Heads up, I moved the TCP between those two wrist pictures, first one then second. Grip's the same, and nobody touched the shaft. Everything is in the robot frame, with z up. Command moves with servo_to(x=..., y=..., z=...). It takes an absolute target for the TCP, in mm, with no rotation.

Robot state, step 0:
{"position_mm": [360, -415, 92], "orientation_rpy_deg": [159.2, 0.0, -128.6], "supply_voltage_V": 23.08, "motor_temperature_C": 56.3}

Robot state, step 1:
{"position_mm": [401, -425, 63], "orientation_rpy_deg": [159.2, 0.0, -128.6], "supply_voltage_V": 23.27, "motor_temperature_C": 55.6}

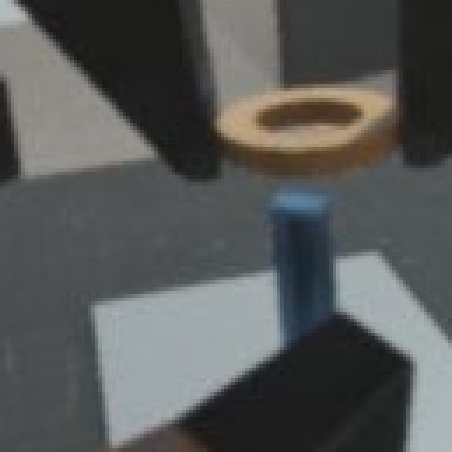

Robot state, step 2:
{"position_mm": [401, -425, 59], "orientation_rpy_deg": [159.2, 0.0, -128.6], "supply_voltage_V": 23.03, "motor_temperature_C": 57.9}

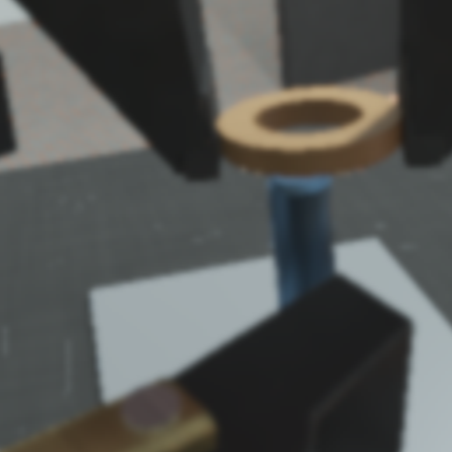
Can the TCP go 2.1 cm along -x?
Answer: servo_to(x=380, y=-425, z=59)
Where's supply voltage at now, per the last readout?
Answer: 23.03 V
